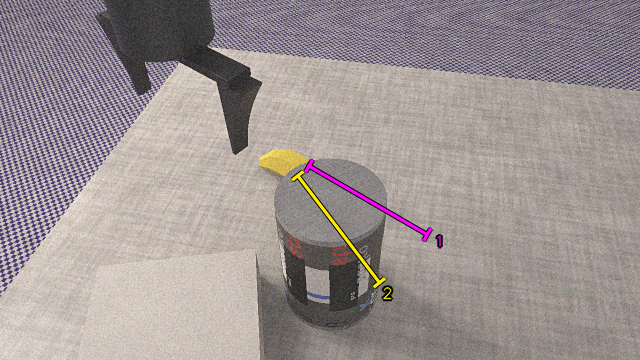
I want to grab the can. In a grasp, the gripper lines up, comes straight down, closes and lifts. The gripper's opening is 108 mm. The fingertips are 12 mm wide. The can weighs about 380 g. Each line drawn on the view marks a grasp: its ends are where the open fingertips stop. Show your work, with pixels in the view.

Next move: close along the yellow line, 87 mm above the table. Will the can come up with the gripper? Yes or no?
Open fingertips: (297, 175) and (379, 282)
Way in: clear.
The fingers overlap it by 23 mm from their tips.
Width at the pads: 74 mm
Once gripped, the pads press on it head-on.
Weight: about 380 g
Center of mass: (330, 247), 1 mm horizontally from the middle of where it's gripped
The pads can hold that.
Answer: Yes
